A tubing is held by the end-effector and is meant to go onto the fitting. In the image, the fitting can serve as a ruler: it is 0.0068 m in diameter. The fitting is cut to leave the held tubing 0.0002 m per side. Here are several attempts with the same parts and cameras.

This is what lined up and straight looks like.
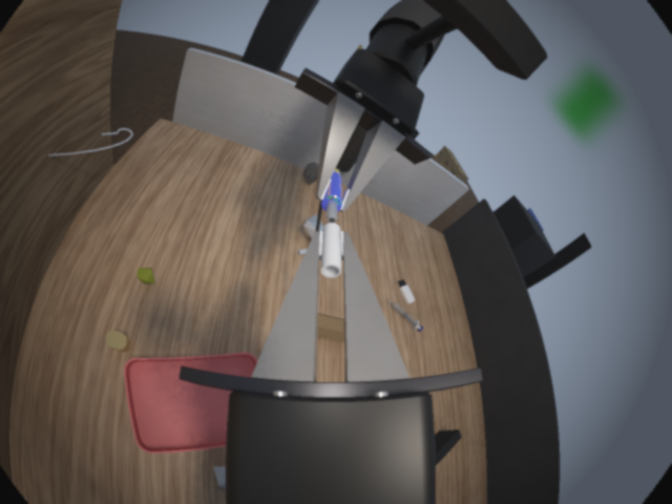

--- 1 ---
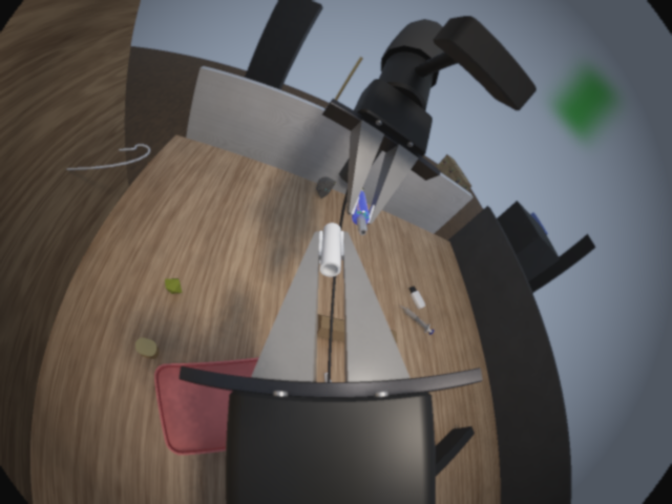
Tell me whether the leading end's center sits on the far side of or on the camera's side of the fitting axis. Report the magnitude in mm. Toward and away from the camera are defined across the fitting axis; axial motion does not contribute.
24 mm to the camera's side

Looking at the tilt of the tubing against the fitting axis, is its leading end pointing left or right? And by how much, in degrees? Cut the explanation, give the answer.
1° right
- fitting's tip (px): (363, 232)
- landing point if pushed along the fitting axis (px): (332, 205)

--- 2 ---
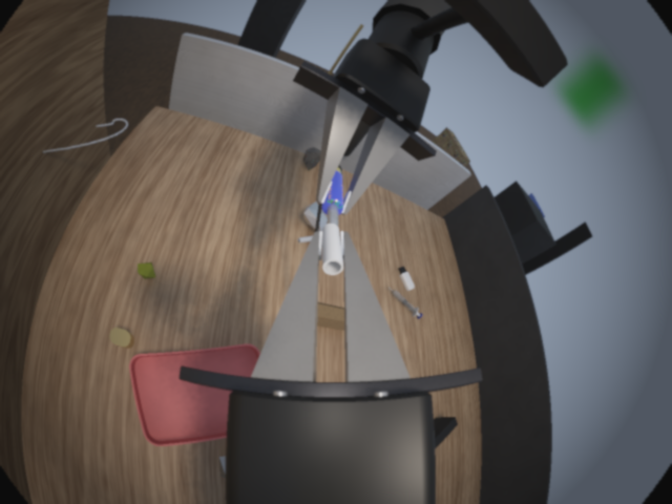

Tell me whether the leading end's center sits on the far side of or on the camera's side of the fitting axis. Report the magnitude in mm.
1 mm to the camera's side

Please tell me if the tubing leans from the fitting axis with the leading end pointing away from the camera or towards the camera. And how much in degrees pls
11° away

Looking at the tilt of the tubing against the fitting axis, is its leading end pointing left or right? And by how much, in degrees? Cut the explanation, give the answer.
3° left
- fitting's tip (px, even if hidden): (332, 227)
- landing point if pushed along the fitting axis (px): (330, 226)

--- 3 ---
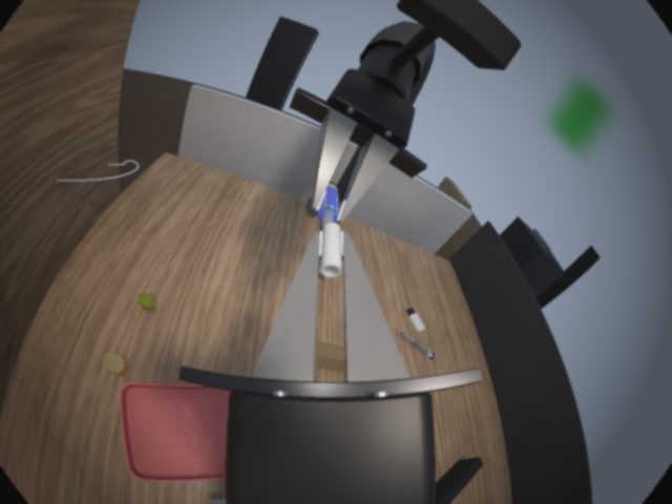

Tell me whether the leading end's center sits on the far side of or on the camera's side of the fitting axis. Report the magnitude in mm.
1 mm to the camera's side

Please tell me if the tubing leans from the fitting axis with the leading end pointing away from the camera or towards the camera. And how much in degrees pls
9° towards

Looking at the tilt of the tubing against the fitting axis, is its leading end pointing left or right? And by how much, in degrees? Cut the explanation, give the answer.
0°
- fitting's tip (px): (327, 228)
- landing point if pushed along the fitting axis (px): (331, 226)

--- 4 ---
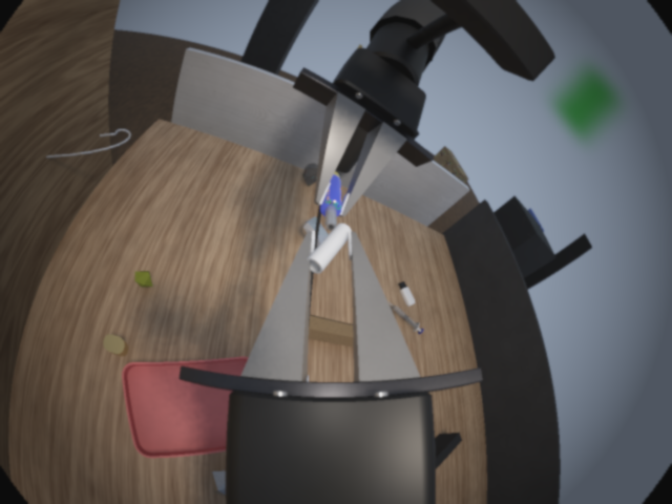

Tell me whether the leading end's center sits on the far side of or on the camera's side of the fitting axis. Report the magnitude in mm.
1 mm to the far side

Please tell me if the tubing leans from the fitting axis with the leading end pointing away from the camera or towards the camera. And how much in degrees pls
1° away

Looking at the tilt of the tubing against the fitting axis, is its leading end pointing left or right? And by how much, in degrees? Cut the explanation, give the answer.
29° right
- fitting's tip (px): (330, 227)
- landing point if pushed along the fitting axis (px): (343, 227)

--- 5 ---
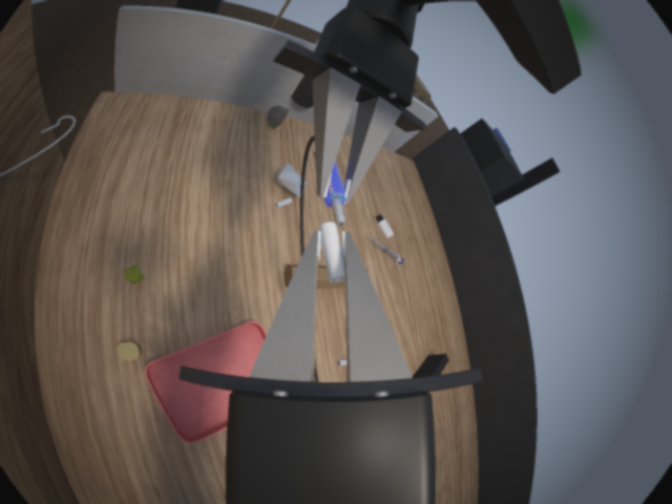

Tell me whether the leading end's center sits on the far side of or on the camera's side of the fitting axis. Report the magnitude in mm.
5 mm to the camera's side

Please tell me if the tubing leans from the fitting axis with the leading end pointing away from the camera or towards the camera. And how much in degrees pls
3° towards

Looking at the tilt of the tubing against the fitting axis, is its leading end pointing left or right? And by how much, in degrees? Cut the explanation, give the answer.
0°
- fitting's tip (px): (341, 224)
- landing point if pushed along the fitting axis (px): (326, 222)

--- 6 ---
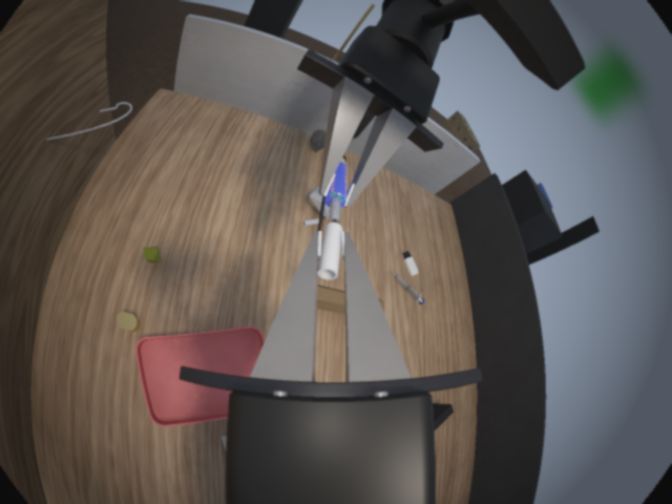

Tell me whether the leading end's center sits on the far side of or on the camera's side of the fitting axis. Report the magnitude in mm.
0 mm

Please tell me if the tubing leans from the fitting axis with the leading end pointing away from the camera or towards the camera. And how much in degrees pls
4° away

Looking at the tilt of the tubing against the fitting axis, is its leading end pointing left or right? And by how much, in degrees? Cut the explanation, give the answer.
3° right
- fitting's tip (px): (334, 221)
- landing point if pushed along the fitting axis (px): (334, 221)

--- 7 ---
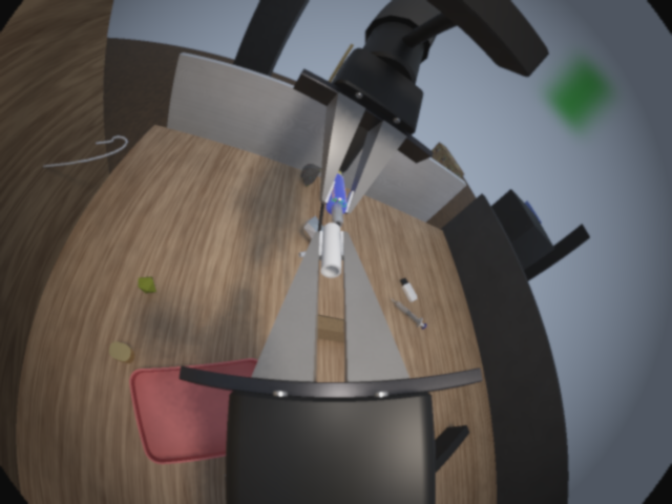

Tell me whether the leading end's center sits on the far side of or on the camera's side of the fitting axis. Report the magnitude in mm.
0 mm

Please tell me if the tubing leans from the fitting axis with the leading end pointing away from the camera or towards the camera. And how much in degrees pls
0°

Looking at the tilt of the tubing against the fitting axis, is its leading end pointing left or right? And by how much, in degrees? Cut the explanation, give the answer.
2° right
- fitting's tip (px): (337, 224)
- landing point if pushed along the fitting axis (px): (331, 224)
